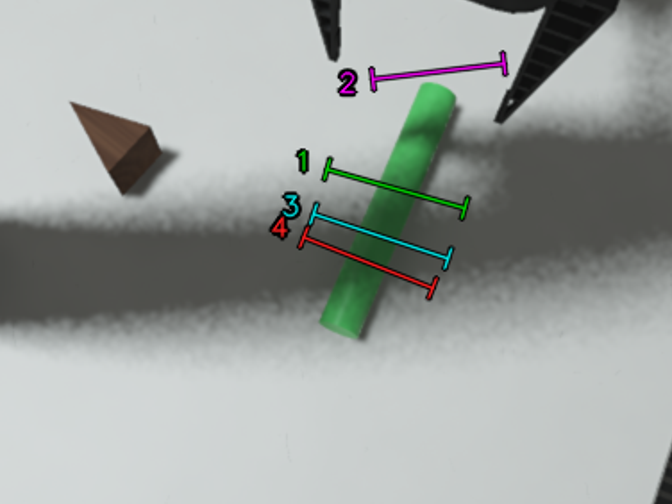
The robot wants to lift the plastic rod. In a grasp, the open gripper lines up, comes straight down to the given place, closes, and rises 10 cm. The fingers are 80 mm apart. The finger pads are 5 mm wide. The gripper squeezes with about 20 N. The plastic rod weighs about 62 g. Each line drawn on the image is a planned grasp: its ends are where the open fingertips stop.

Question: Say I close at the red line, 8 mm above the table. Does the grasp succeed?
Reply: Yes.
